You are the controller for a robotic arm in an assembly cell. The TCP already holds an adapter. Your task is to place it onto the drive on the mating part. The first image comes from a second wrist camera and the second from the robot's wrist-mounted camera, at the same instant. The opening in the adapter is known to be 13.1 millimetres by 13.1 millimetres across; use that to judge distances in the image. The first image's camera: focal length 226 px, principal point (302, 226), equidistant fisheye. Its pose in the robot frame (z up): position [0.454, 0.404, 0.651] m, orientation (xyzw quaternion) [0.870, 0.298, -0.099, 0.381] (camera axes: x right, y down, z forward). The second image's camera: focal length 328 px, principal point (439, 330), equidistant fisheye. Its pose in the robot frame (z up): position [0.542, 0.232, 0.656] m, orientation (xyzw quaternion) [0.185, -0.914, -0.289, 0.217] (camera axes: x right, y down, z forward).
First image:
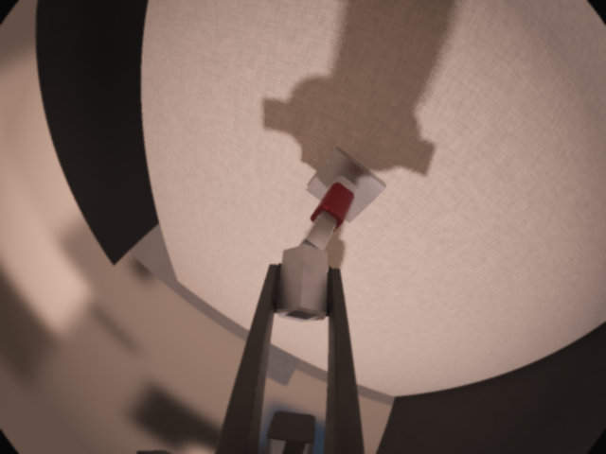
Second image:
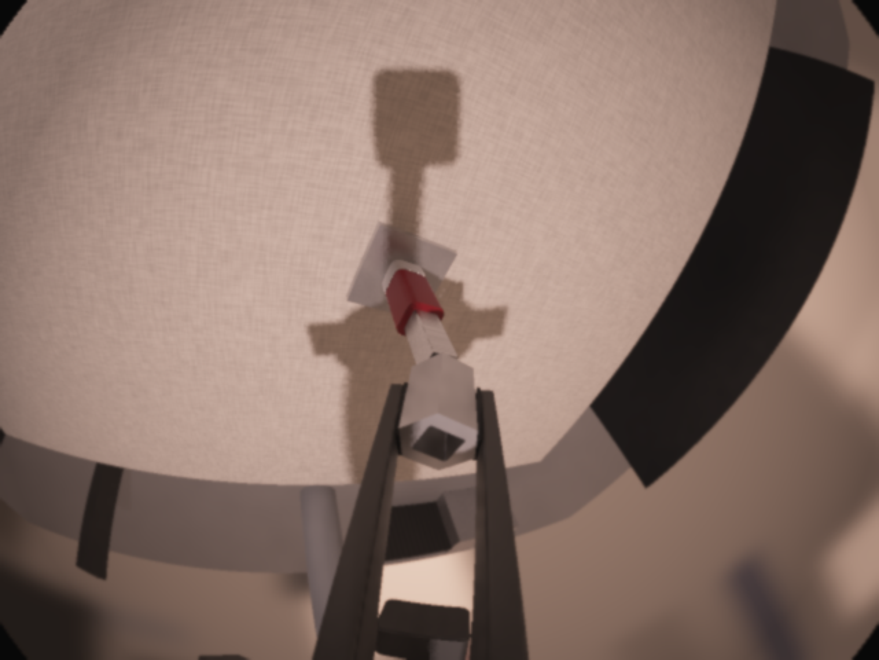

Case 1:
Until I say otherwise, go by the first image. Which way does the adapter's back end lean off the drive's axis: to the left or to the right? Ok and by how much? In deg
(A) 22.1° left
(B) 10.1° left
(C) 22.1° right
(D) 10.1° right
C
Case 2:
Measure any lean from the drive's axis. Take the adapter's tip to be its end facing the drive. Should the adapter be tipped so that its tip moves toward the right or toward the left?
Its tip should move toward the right.
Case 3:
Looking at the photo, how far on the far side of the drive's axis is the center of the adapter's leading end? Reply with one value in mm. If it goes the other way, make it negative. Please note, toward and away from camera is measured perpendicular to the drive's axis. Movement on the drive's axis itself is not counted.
-2
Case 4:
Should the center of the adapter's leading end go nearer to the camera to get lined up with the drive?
No
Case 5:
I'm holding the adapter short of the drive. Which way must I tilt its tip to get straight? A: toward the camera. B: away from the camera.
B
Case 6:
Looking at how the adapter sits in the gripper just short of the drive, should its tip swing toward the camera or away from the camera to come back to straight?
Its tip should swing 4.8° away from the camera.
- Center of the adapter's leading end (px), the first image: (305, 257)
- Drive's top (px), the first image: (309, 250)
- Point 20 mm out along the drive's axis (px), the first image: (294, 275)
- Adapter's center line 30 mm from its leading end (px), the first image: (301, 308)
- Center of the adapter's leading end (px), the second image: (442, 381)
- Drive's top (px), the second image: (439, 366)
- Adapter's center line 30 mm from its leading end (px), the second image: (438, 436)
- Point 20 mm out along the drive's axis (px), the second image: (454, 403)
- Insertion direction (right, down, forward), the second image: [-0.29, -0.61, 0.74]
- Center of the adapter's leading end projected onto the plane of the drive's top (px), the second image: (437, 368)
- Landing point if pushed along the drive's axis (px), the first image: (310, 248)
